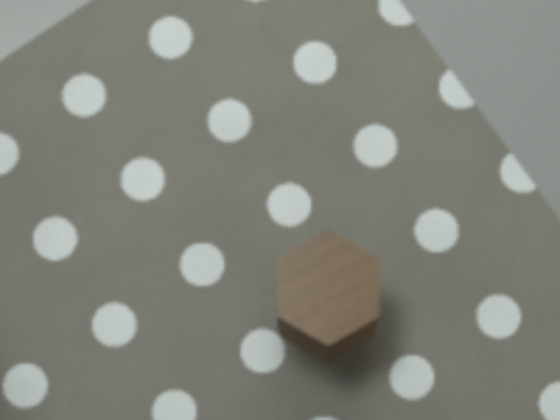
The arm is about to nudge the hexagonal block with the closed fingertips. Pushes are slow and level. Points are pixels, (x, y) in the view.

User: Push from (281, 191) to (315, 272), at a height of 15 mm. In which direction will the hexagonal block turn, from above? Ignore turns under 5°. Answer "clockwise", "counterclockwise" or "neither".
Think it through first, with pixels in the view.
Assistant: In the view, it goes mostly down.
The center of mass is at (327, 298).
The push's line passes through the center of mass.
Pushing down, through the center of mass, slides it with almost no turn.
Answer: neither
